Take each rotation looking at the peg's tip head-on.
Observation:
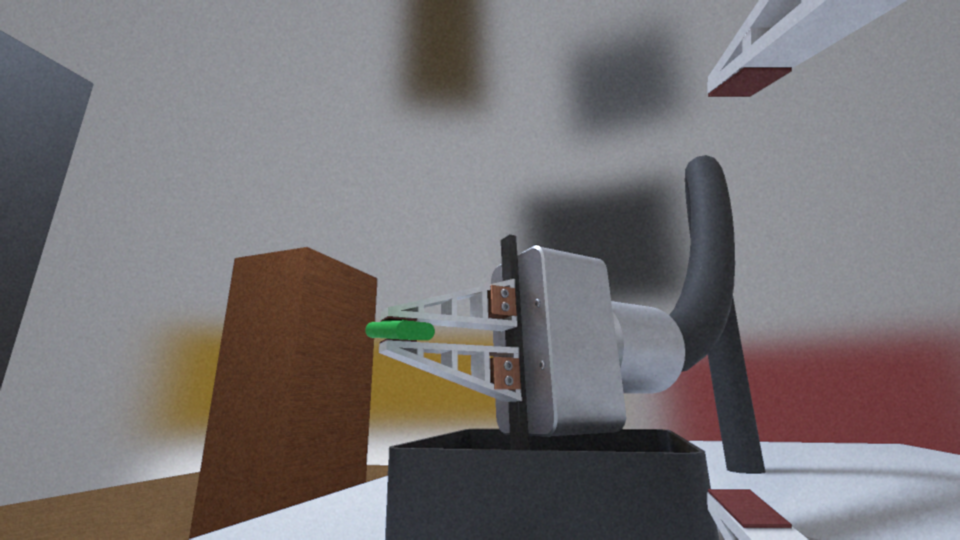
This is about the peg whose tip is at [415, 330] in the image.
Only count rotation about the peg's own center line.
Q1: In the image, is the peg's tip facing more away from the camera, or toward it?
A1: toward

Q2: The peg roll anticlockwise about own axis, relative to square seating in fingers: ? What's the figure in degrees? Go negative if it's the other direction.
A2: 0
